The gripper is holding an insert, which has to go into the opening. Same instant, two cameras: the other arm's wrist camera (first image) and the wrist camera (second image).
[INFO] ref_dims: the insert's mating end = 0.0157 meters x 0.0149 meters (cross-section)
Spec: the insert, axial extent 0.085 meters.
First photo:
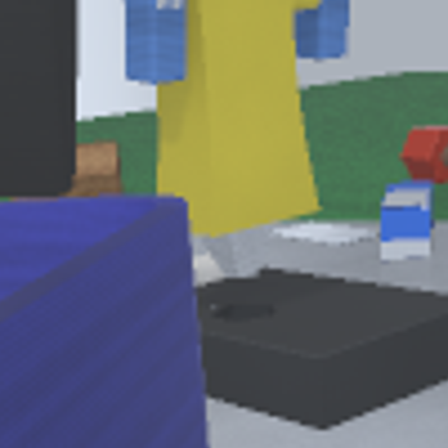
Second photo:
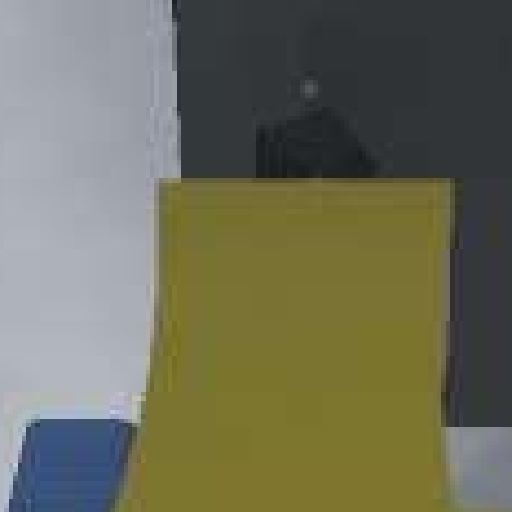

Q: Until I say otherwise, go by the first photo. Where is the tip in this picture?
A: (241, 274)

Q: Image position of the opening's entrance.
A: (244, 312)

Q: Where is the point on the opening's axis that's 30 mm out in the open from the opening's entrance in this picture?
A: (235, 185)

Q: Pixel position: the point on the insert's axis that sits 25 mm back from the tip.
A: (233, 168)

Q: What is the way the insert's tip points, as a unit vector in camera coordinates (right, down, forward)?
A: [0.10, 0.96, 0.28]

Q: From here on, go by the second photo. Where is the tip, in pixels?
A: (309, 203)

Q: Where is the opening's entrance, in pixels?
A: (311, 166)

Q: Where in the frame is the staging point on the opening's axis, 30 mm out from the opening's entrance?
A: (303, 303)

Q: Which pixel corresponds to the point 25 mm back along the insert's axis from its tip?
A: (302, 325)

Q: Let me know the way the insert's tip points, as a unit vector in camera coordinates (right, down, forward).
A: [0.00, -0.37, 0.93]

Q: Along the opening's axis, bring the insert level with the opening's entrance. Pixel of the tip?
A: (311, 166)

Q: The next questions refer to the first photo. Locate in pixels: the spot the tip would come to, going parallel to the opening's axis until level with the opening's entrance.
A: (244, 312)
